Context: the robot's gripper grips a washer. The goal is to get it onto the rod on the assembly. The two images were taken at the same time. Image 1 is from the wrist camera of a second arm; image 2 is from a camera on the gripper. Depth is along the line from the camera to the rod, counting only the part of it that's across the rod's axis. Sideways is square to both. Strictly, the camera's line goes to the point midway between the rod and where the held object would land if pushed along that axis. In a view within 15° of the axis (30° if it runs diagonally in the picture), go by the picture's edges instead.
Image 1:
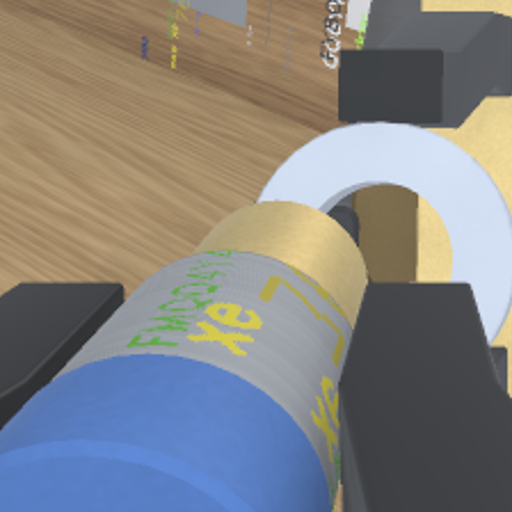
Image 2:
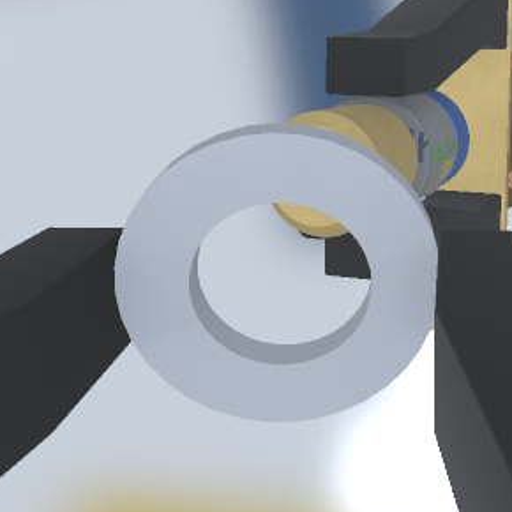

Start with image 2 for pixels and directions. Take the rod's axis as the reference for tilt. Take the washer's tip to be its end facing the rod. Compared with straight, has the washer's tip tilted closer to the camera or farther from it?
Farther from the camera.
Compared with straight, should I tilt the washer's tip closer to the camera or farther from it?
Closer to the camera.
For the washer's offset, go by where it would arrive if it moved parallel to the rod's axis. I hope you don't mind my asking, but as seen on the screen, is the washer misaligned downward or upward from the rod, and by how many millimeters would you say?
Downward, 9.4 mm
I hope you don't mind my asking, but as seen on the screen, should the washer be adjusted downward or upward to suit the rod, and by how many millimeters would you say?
Upward, 9.4 mm
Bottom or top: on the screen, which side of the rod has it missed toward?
bottom
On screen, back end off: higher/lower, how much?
Lower, 18°
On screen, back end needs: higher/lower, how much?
Higher, 18°
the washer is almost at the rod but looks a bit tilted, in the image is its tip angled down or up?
its tip is angled up.
